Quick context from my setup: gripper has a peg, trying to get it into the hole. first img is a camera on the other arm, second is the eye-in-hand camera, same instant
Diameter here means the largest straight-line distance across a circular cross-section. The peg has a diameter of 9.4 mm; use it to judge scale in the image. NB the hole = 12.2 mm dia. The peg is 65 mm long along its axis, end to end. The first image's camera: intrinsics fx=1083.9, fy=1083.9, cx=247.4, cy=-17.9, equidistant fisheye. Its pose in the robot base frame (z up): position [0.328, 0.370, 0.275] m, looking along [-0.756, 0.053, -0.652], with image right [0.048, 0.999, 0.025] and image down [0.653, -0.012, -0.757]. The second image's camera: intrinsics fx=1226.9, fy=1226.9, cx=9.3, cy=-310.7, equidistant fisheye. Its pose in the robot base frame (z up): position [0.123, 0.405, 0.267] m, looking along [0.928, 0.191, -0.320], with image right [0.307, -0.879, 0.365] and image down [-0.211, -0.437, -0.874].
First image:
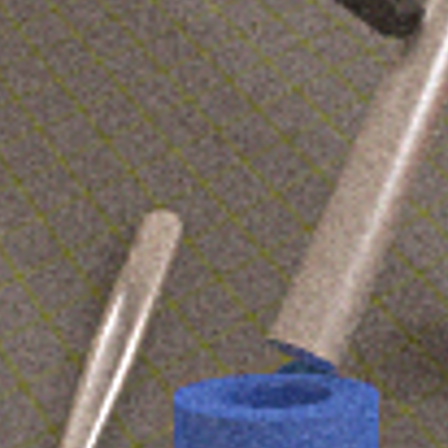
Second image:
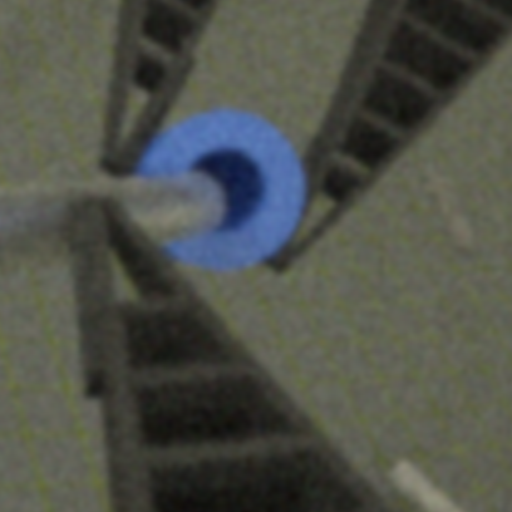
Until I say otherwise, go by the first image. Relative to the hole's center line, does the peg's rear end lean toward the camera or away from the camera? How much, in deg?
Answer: Away, 21 deg

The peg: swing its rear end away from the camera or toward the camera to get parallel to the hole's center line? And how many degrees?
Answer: Toward, 21 deg

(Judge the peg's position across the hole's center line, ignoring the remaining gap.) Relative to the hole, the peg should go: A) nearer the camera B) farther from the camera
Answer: A

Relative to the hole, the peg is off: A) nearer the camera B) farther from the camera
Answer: B

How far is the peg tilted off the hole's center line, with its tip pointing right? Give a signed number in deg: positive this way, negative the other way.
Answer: -25

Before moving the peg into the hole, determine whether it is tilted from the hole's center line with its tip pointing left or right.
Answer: Left
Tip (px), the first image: [301, 355]
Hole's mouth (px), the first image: [275, 394]
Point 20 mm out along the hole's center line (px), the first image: [272, 224]
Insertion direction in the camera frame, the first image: [0.02, 0.99, -0.15]
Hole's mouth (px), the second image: [224, 190]
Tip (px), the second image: [193, 205]
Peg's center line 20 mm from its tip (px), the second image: [130, 214]
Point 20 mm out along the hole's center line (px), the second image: [251, 187]
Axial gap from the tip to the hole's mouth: 3.8 mm
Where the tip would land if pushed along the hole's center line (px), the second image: [189, 205]
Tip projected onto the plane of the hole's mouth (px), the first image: [302, 385]

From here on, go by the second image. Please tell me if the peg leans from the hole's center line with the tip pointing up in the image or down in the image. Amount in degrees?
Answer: Up, 3 deg

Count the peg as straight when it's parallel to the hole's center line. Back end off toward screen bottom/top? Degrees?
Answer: Toward screen bottom, 3°
